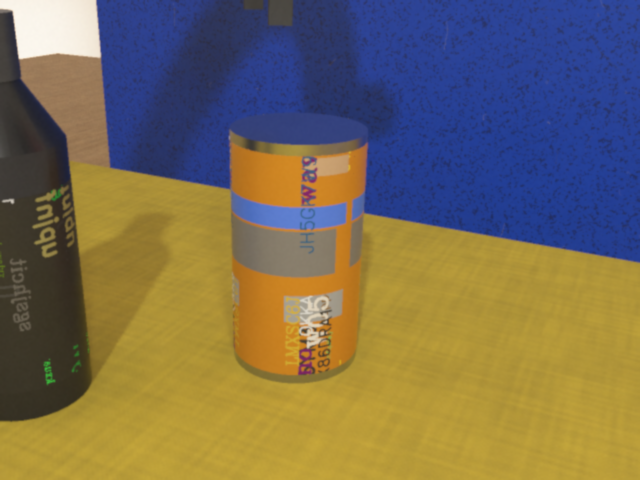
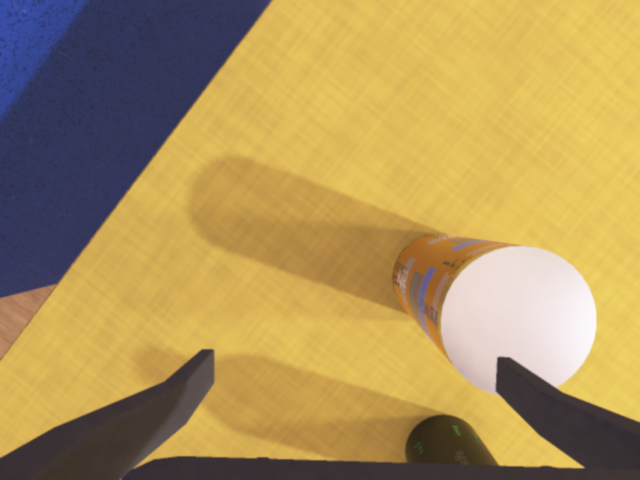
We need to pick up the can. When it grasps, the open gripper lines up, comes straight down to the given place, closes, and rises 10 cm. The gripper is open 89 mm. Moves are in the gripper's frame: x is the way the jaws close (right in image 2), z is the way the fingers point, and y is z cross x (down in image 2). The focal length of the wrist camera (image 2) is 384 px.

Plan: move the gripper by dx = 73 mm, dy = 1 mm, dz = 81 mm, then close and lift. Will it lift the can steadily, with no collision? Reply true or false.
true

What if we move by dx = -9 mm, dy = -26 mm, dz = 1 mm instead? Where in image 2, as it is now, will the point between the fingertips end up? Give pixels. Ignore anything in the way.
(327, 288)

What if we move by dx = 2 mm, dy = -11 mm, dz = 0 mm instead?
(362, 338)
